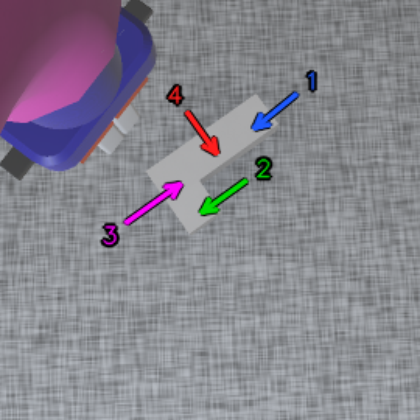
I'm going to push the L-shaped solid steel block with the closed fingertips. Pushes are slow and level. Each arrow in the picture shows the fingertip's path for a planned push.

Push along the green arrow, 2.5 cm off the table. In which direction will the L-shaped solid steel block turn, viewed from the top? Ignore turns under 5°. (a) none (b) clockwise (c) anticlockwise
b

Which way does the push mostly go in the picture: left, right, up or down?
left

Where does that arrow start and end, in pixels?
From (245, 181) to (202, 211)
